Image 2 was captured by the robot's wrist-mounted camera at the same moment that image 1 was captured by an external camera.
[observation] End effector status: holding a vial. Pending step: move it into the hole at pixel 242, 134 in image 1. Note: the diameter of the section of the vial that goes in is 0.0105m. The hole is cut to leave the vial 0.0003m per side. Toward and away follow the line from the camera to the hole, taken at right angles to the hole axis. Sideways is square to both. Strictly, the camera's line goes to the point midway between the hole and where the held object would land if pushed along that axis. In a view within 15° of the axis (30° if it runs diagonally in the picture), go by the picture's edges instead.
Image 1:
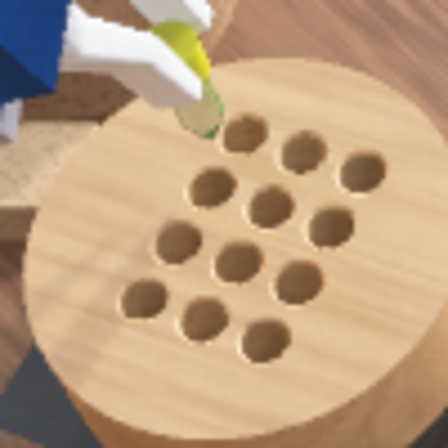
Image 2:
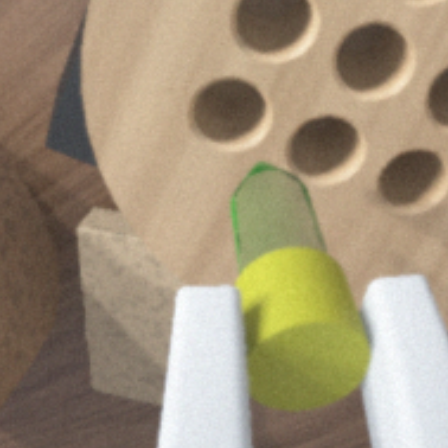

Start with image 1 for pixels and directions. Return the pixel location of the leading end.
[211, 135]

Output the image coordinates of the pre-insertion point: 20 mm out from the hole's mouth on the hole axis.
[221, 84]

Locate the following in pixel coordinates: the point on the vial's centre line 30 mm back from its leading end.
[179, 67]

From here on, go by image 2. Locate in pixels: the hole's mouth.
[230, 115]

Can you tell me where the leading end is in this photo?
[262, 168]

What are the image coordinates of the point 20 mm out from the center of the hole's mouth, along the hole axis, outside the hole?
[229, 188]

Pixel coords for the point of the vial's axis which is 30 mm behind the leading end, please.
[293, 306]

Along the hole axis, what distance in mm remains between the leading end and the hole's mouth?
7 mm

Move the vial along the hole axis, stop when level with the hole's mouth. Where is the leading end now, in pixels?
[260, 145]

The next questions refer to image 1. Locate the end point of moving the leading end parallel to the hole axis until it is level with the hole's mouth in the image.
[219, 151]

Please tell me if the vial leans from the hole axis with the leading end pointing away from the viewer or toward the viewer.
away

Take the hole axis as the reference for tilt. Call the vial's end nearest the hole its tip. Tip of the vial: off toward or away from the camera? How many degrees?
Away, 5°

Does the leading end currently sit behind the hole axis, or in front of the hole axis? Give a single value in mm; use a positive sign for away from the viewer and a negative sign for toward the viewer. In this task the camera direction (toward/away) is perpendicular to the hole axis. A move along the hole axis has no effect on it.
-2

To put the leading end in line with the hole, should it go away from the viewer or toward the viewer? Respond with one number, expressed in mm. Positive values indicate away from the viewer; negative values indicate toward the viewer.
2
